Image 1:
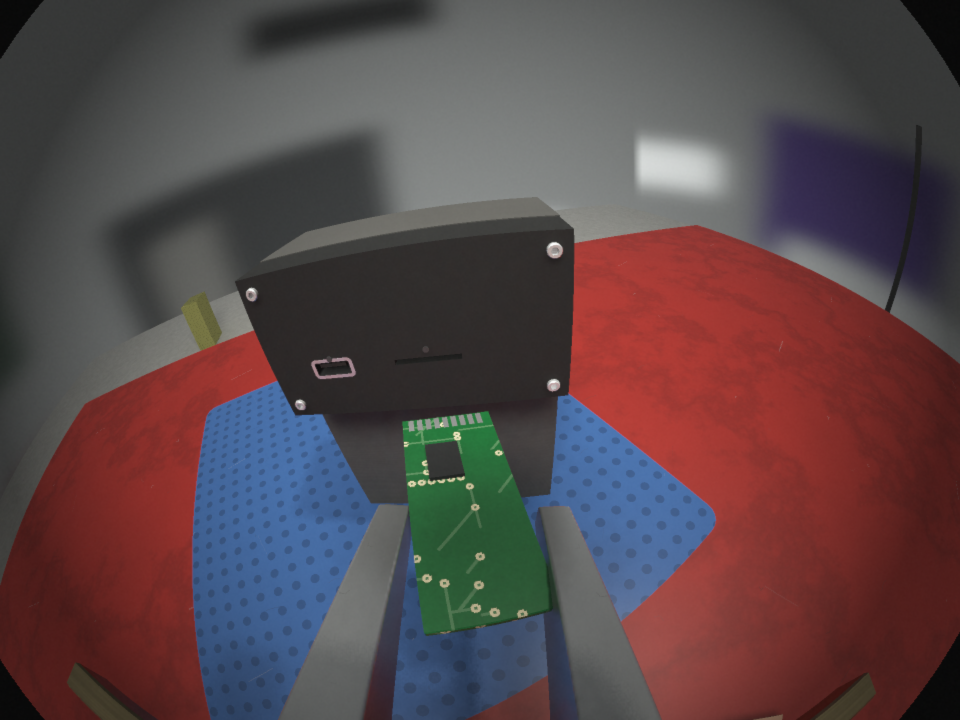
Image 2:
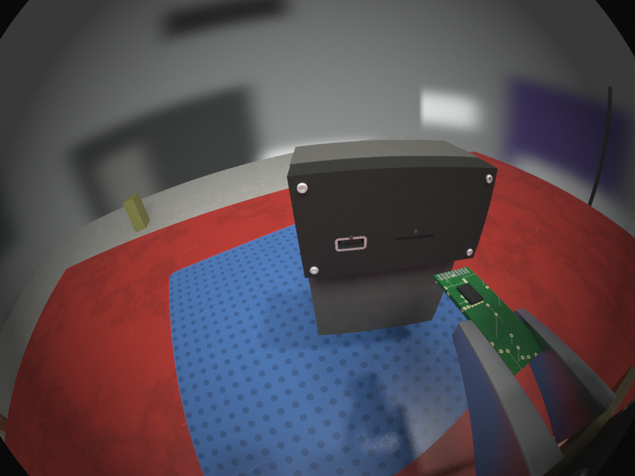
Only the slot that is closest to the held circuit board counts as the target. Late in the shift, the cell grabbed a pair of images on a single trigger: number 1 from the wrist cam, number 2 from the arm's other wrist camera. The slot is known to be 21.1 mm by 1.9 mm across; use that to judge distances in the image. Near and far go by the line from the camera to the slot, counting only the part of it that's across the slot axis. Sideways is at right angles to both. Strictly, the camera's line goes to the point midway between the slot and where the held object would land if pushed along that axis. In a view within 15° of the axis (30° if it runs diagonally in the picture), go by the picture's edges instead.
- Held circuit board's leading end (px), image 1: (445, 418)
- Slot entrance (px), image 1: (428, 359)
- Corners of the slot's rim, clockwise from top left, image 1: (394, 360), (461, 353), (462, 358), (395, 365)
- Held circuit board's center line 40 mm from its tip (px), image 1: (481, 570)
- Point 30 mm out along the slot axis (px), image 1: (415, 430)
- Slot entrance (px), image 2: (414, 237)
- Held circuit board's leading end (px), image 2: (450, 272)
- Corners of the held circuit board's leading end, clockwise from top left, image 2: (433, 275), (467, 266), (466, 269), (432, 278)
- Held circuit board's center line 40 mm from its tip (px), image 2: (513, 341)
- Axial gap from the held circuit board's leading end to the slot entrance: 27 mm
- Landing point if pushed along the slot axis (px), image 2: (427, 235)
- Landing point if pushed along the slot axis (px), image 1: (451, 356)

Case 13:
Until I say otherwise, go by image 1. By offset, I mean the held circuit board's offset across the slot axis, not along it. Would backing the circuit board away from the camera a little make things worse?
No

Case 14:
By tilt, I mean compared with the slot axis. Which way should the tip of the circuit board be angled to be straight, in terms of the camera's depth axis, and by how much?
Toward the camera, 6.3°

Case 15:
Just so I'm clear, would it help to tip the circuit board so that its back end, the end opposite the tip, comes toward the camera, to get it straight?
No

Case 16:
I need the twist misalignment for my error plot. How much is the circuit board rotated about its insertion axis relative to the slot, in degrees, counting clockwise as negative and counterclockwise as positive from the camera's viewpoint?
-6.6°

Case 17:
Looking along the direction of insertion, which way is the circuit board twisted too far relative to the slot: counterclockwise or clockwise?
clockwise
